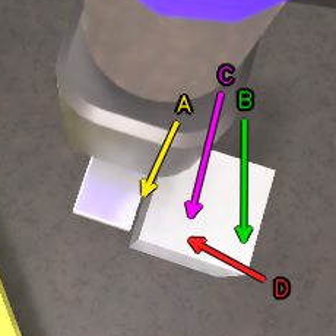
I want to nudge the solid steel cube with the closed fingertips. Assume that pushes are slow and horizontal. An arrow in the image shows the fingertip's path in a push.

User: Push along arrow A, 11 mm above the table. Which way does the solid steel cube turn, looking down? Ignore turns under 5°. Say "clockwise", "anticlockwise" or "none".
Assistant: anticlockwise
